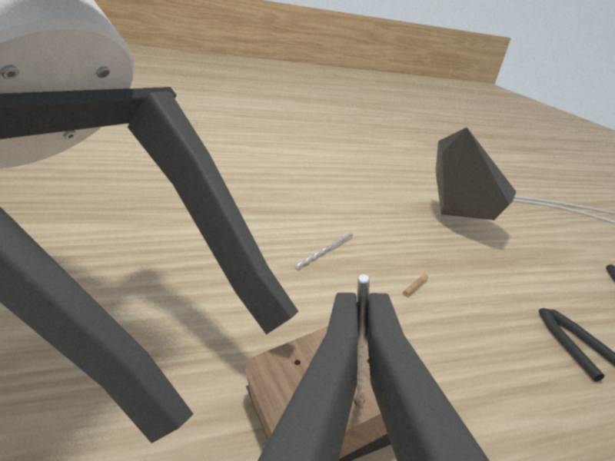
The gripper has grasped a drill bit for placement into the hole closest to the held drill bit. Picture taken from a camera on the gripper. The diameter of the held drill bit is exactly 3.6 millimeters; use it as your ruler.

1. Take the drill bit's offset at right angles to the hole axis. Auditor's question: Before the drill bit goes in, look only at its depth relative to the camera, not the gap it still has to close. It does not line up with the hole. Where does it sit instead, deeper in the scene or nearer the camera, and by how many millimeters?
Nearer the camera, 1 mm
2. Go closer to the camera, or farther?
Farther.
